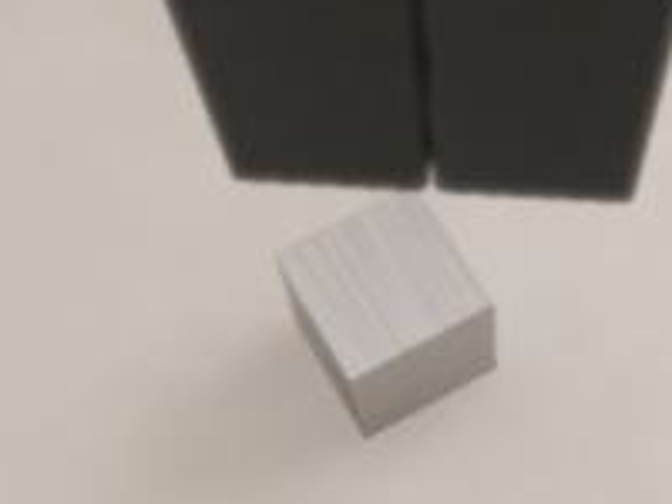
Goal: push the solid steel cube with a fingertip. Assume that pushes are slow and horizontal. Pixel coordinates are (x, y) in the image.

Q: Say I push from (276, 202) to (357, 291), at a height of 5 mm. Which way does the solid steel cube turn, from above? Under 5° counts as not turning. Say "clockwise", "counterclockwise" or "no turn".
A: no turn
